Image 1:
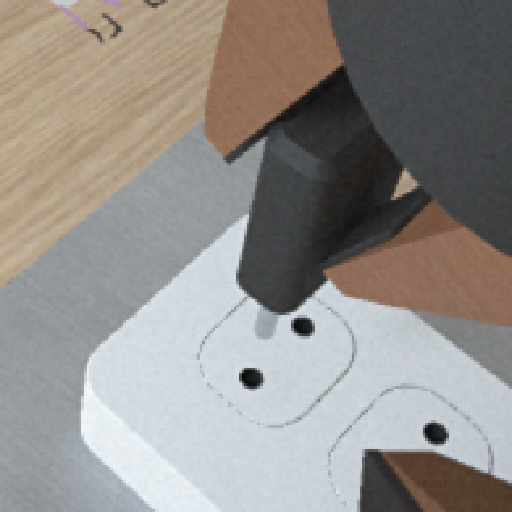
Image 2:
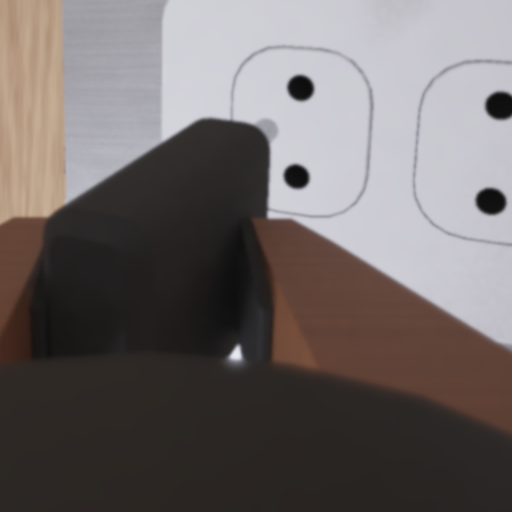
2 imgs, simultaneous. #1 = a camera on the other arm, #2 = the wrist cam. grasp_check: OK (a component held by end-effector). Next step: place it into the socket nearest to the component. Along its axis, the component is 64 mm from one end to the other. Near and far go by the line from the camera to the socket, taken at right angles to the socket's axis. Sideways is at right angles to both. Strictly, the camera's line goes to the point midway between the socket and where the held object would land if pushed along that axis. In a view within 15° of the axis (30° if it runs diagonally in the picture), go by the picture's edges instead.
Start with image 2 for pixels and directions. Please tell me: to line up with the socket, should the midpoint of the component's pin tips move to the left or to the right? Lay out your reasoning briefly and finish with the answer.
Leading end at (265, 180), socket at (298, 133)
Gap along the axis ≈ 25.2 mm
Pushed straight in, it lands at (294, 141)
Its miss has a component of 3.7 px to the left
Scale that way ≈ 4.86 px/mm
Offset = 3.7 / 4.86 = 0.8 mm
Final answer: Right

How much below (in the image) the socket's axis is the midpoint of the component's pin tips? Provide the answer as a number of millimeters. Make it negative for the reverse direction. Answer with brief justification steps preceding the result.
Leading end at (265, 180), socket at (298, 133)
Gap along the axis ≈ 25.2 mm
Pushed straight in, it lands at (294, 141)
Its miss has a component of 9.0 px toward the bottom of the picture
Scale that way ≈ 4.66 px/mm
Offset = 9.0 / 4.66 = 1.9 mm
Final answer: 1.9

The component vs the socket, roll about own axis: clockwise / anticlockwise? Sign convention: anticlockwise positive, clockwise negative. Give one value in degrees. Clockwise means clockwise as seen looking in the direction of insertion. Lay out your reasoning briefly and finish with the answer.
Across its leading end, its midline runs from (253, 178) to (276, 182)
Matched to the socket, that would run from (253, 178) to (276, 182)
So it's rolled about 0°
Final answer: 0

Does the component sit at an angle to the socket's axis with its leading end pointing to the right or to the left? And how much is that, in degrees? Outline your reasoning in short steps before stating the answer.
Leading end at (265, 180)
50 mm back along its center line: (143, 303)
If it were straight, that would be at (167, 309)
The difference has a component of 24.6 px to the left
At about 7.65 px/mm, that's 24.6 / 7.65 = 3.2 mm
Its back end leans asin(3.2 / 50) = 4° that way, so its leading end points to the right
Final answer: 4 degrees right
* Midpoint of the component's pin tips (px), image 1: (292, 303)
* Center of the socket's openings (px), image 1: (277, 352)
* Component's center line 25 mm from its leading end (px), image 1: (313, 236)
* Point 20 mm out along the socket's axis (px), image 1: (296, 311)
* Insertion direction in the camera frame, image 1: [0.00, 0.49, 0.87]
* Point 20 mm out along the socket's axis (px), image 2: (276, 162)
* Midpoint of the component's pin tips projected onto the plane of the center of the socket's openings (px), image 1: (269, 355)

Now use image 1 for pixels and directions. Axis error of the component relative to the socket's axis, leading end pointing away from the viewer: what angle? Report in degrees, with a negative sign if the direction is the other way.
-1
